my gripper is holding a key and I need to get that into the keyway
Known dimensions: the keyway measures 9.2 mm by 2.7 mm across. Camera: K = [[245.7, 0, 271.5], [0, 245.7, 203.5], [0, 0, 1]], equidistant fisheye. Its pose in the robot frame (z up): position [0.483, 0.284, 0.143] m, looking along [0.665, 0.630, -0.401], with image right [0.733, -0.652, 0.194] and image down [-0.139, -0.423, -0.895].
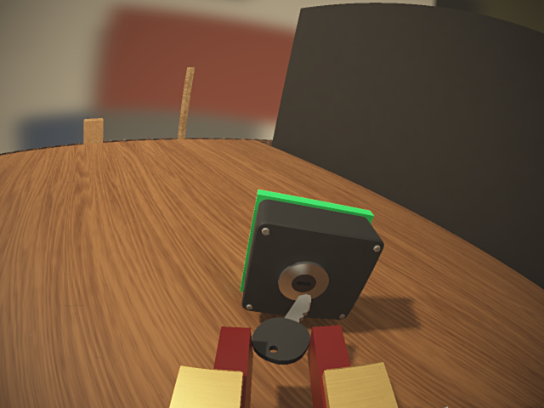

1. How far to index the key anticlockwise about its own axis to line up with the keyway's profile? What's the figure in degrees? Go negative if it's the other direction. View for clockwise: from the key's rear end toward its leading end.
-11
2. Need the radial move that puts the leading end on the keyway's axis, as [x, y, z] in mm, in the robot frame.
[-0.9, 0.8, -0.5]
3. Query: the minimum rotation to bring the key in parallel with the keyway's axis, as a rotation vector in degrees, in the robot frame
[-1, 1, 28]
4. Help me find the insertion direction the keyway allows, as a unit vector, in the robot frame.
[0.66, 0.75, 0.00]
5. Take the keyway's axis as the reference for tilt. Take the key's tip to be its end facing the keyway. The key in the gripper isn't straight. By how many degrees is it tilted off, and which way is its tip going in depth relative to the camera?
10°, tip away from the camera
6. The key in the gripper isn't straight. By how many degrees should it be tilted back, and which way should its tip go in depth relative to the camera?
10°, tip toward the camera
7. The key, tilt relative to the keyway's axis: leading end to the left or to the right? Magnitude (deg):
26° right
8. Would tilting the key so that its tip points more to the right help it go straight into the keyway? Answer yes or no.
no
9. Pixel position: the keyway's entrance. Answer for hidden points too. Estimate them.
[303, 283]
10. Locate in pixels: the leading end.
[308, 296]
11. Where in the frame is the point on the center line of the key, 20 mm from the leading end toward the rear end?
[294, 319]
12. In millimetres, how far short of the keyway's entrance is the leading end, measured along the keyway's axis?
11.2 mm
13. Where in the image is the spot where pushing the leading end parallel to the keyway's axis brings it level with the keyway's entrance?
[306, 283]
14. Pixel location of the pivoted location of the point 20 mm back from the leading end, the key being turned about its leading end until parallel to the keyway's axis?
[312, 323]
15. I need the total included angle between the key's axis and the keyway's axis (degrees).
28
